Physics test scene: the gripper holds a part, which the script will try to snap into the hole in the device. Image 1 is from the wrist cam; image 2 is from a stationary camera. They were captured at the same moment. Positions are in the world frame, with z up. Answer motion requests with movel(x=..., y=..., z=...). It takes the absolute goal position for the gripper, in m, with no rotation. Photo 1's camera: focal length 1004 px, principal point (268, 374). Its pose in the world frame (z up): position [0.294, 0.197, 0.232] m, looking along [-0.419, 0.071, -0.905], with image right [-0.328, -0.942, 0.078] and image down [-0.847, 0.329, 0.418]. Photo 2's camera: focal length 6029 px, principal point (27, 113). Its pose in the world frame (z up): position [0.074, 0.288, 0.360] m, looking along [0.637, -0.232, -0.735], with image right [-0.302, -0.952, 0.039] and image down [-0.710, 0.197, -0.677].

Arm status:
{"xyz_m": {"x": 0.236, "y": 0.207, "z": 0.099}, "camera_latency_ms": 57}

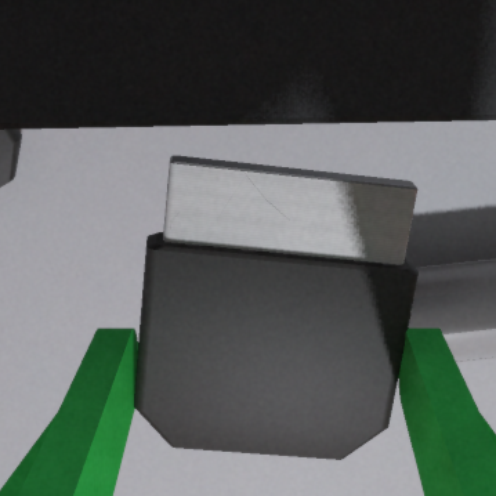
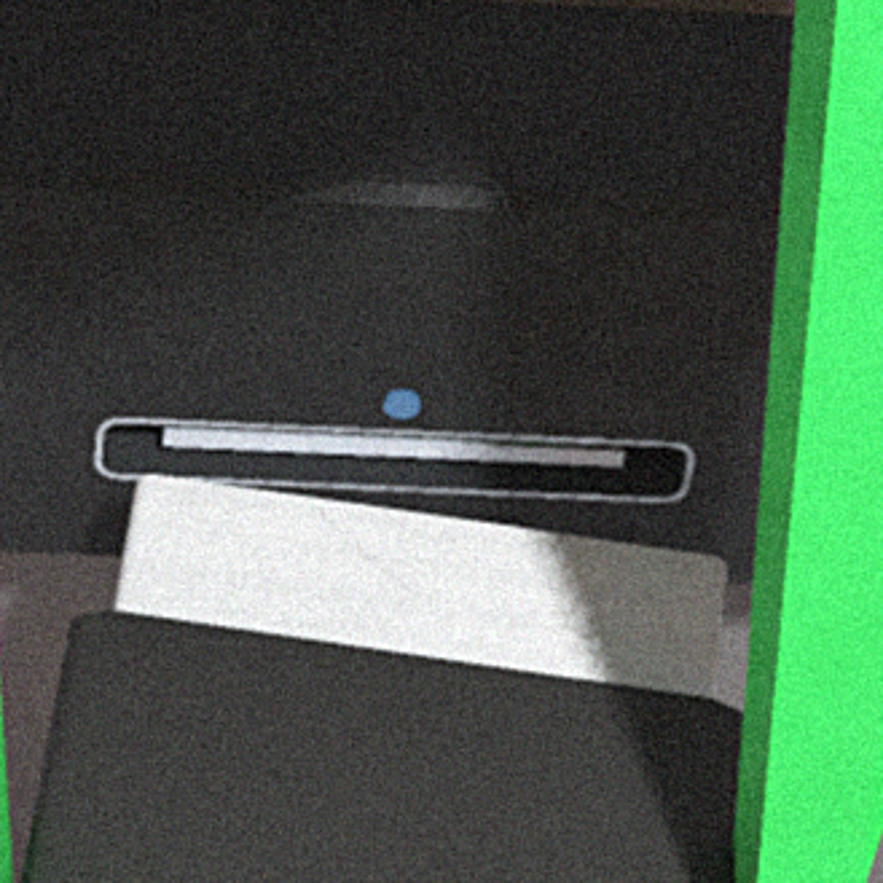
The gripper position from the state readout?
{"x": 0.236, "y": 0.207, "z": 0.099}
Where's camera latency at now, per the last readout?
57 ms
